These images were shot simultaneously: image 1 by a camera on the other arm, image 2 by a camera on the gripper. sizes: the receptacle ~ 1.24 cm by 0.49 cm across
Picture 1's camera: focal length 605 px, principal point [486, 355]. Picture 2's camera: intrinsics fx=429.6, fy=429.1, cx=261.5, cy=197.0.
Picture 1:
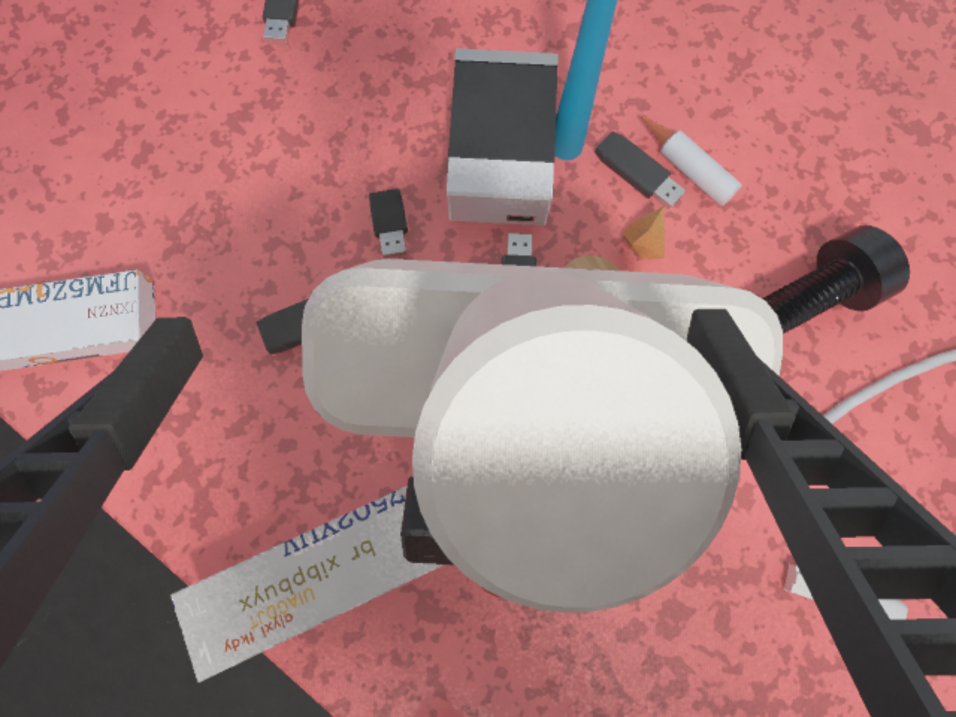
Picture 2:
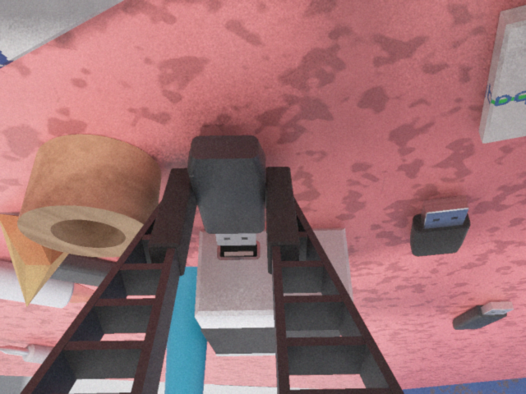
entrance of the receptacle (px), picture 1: [520, 218]
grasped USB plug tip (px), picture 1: [520, 235]
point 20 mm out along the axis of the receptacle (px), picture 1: [519, 255]
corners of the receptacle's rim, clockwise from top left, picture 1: [508, 215], [533, 216], [532, 221], [508, 219]
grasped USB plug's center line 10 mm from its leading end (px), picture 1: [519, 254]
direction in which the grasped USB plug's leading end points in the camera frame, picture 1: [0.06, -0.97, 0.24]
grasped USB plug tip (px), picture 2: [236, 238]
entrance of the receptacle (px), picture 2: [238, 250]
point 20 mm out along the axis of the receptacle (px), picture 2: [235, 225]
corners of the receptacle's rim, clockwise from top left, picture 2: [220, 243], [257, 243], [257, 256], [219, 257]
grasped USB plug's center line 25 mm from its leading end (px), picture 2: [232, 202]
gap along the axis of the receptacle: 9.4 mm
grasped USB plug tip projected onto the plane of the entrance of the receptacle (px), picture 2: [238, 249]
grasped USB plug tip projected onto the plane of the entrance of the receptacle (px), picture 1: [520, 218]

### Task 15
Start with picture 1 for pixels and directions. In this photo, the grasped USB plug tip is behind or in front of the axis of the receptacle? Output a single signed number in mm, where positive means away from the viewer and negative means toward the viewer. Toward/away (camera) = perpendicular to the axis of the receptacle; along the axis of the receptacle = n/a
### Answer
0.1

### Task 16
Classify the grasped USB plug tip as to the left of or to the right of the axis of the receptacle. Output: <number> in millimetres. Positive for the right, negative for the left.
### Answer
0.1

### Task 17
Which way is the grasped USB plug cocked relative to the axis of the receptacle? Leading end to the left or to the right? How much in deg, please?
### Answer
0°

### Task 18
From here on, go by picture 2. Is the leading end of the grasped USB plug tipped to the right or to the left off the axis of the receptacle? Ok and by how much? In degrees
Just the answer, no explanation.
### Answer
0°
